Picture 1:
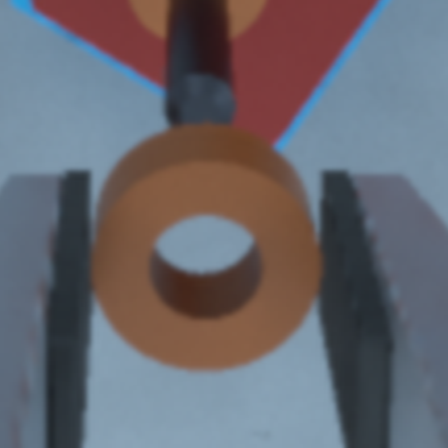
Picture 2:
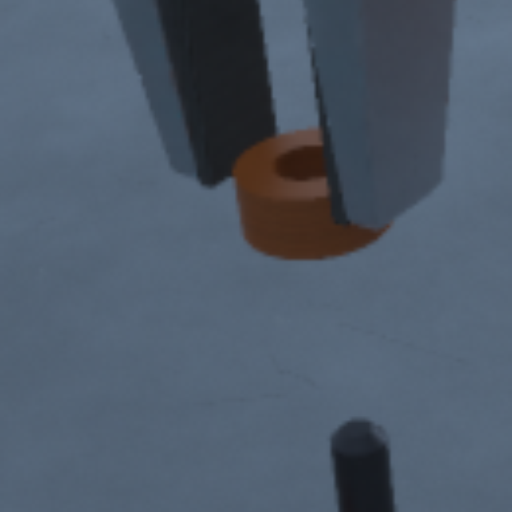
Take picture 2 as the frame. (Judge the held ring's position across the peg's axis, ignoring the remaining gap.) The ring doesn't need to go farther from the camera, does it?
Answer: Yes, it does.
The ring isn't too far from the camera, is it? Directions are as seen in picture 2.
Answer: No, it isn't.
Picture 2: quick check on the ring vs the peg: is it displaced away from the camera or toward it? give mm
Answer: toward the camera, 2 mm
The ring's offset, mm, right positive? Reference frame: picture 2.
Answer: -2 mm
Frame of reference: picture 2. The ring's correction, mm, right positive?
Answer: 2 mm
